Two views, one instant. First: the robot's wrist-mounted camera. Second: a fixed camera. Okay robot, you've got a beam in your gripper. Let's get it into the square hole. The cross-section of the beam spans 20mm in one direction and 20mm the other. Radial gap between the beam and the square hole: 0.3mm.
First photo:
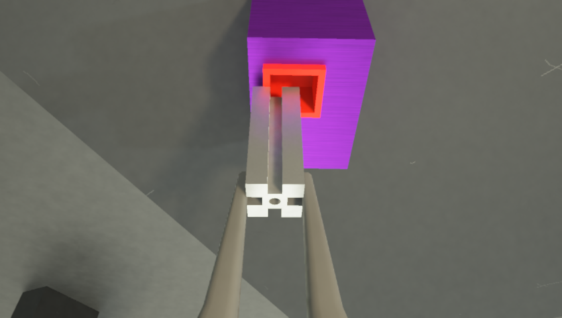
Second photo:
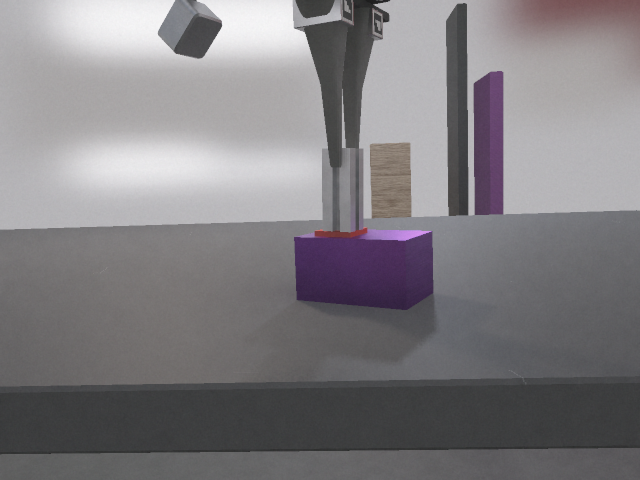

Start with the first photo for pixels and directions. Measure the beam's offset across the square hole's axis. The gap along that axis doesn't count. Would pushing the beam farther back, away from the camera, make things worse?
Yes
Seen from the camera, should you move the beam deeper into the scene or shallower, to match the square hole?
Shallower
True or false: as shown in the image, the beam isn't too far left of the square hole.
False
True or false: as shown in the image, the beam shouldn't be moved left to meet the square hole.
True
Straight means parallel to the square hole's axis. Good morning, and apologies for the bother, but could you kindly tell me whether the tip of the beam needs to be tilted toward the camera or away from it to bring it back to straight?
Away
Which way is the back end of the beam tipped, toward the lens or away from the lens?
Away from the lens
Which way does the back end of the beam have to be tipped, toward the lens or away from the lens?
Toward the lens
